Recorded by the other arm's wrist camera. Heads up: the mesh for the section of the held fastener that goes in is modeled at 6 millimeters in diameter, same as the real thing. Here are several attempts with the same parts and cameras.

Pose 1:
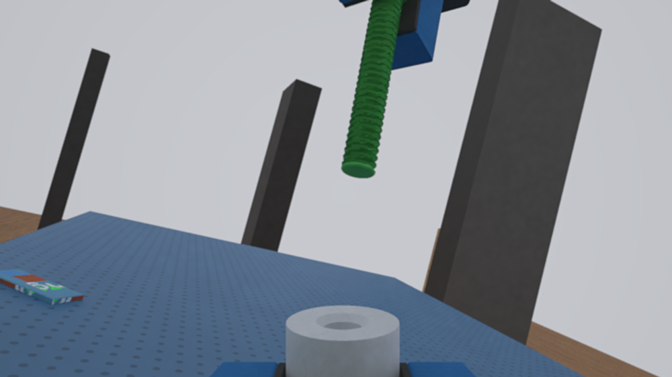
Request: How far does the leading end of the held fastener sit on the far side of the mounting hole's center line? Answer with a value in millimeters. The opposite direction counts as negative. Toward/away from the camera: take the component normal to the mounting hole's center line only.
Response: -0.9
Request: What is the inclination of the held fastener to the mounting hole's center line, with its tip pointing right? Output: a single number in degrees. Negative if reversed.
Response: -9
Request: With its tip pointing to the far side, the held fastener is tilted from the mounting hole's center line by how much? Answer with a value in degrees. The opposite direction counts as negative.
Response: -19
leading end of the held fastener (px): [357, 172]

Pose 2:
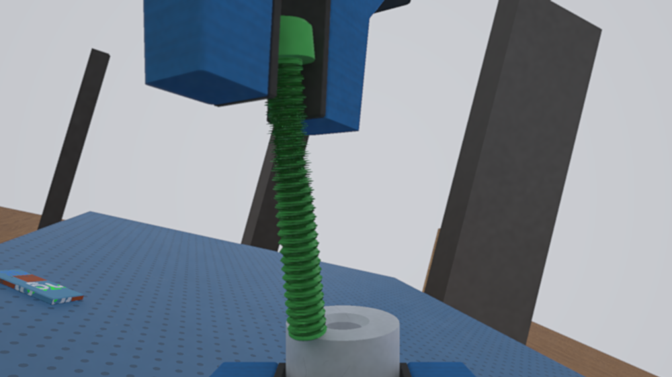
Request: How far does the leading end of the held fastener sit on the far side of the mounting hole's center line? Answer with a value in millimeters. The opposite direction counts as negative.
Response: -7.4
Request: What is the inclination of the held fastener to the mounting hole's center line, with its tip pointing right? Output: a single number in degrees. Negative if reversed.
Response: 5
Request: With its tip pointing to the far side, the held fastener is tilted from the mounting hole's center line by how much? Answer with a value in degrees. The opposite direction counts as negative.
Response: 7
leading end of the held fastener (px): [307, 332]

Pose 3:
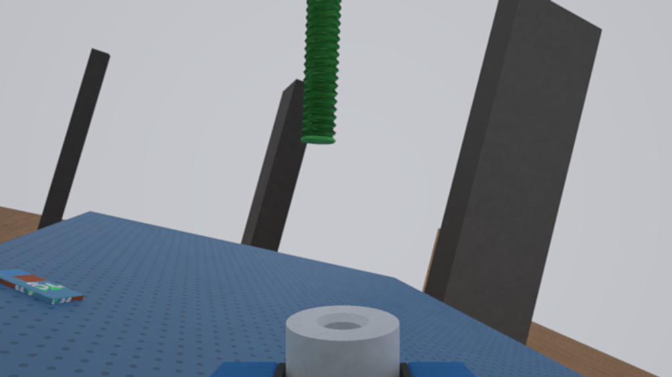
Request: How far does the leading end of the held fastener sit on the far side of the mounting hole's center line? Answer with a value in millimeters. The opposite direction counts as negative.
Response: -0.5
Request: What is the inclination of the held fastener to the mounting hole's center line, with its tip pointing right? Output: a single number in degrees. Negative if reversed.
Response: -2
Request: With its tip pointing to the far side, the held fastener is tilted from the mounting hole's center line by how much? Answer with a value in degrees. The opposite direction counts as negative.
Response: -1
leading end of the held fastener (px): [318, 142]

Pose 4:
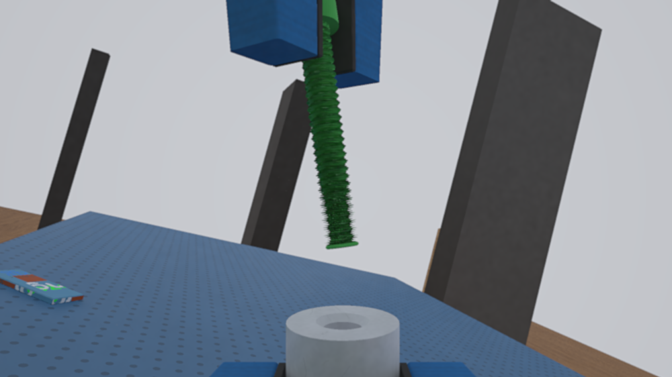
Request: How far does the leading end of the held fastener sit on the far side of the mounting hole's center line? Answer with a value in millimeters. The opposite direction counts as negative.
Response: 1.6
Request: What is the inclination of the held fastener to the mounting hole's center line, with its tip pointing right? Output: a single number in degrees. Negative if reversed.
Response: 8
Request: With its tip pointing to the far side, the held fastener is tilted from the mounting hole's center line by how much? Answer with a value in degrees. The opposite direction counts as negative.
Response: -5
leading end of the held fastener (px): [342, 247]

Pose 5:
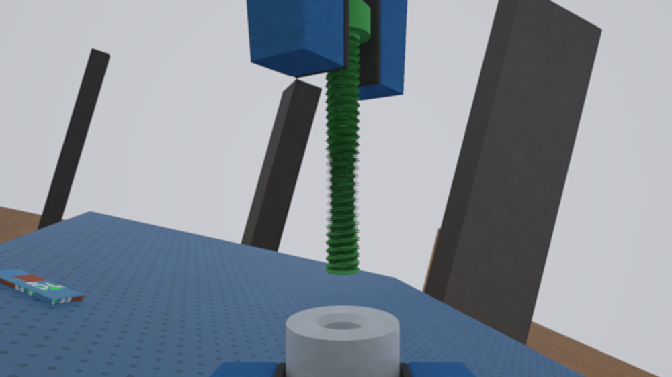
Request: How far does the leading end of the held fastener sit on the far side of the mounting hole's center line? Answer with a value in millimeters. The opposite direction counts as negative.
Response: 0.0
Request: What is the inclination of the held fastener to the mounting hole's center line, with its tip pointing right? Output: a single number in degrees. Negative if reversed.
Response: 0
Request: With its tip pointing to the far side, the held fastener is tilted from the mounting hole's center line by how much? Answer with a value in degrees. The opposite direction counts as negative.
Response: 0
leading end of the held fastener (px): [342, 271]

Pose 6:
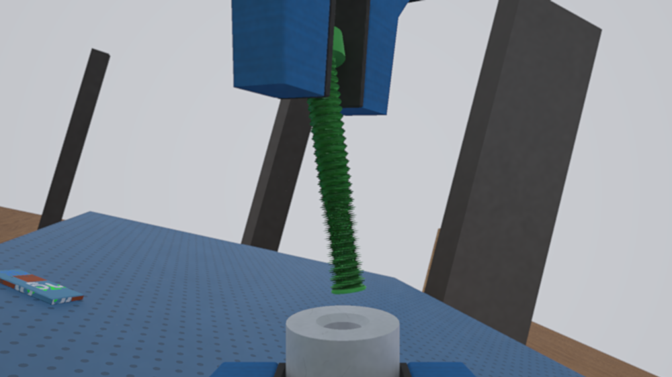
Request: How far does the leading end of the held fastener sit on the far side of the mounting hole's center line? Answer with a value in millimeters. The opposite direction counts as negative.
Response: -2.2
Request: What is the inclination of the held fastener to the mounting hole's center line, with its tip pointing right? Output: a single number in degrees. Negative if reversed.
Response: 8
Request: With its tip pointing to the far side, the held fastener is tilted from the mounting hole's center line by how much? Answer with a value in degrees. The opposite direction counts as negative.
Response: -7
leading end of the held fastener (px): [348, 291]

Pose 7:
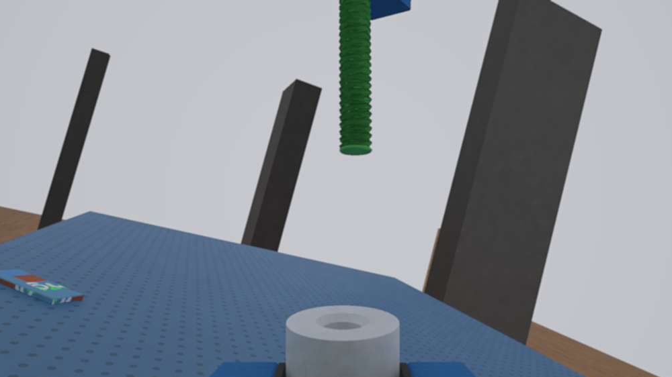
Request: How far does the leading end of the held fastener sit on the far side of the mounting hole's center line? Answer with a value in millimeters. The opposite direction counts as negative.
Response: 3.5
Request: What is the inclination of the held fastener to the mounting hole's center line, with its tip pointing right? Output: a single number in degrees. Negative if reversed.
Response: 0
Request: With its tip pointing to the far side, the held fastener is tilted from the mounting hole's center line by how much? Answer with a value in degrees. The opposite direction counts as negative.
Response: -8
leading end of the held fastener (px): [355, 152]

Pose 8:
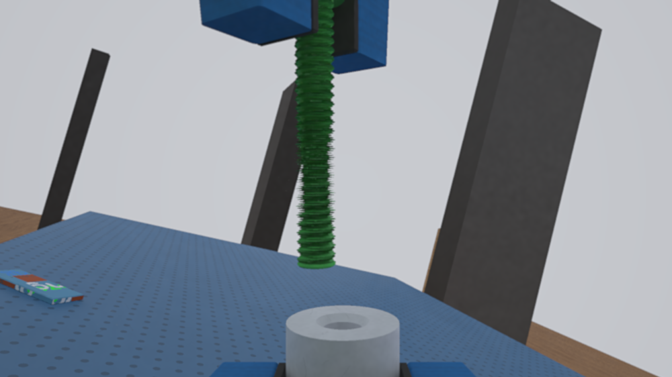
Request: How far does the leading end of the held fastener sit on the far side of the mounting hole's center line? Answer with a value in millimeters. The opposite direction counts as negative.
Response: -7.4
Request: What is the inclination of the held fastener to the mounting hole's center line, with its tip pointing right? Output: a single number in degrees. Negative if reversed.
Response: 1
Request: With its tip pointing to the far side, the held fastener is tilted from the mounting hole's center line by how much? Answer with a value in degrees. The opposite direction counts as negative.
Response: 2
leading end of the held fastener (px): [316, 265]
